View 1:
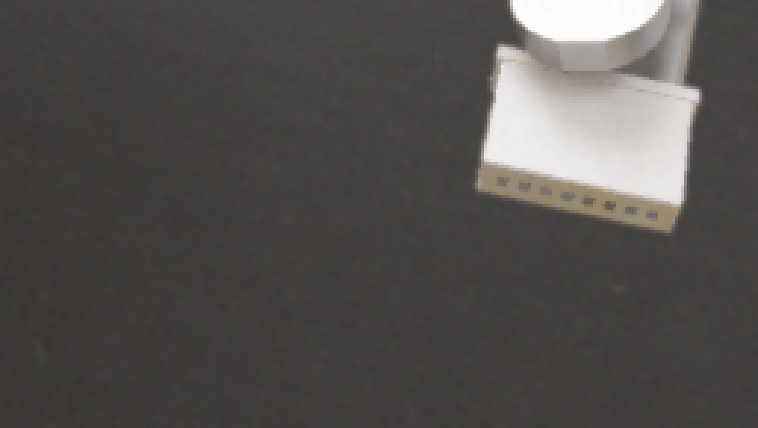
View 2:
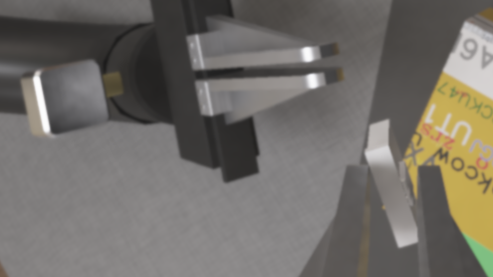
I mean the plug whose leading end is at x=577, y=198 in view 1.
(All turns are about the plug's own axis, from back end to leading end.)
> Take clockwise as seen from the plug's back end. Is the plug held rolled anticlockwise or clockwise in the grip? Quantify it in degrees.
anticlockwise, 18°
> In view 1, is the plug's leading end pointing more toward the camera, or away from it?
toward
